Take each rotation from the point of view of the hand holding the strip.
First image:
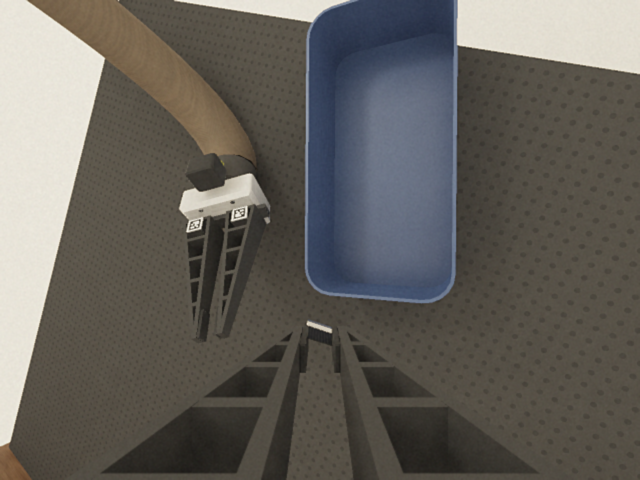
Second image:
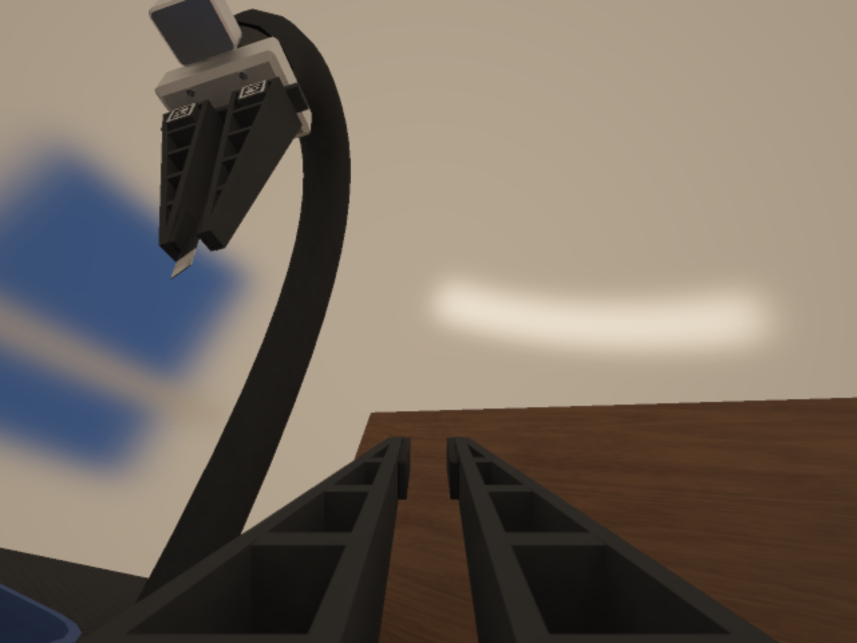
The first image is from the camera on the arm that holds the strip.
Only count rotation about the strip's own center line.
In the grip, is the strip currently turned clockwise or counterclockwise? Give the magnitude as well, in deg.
Clockwise, 18°
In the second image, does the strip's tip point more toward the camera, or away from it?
Toward
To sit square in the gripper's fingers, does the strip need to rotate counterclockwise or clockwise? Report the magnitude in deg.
Counterclockwise, 18°
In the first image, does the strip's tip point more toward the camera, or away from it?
Away
